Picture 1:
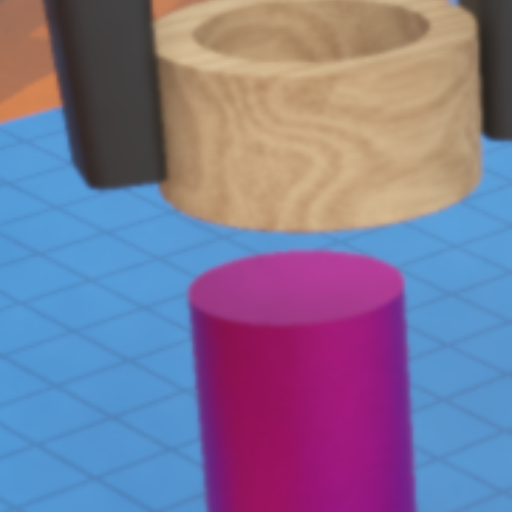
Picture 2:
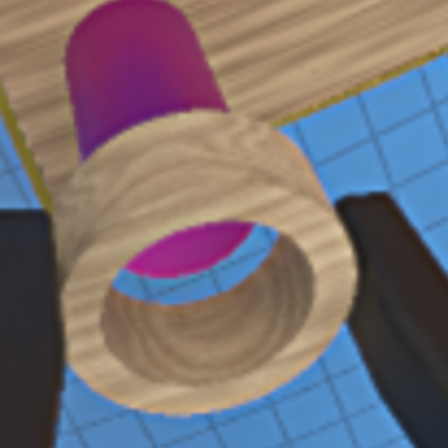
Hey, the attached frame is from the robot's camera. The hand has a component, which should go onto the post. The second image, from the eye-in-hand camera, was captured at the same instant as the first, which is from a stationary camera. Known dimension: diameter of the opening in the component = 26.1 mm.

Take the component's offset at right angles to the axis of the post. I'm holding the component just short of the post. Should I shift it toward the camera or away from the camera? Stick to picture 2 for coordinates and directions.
I should shift it away from the camera.

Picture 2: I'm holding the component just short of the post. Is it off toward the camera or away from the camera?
It's off toward the camera.

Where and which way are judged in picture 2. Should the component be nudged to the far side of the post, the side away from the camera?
Yes
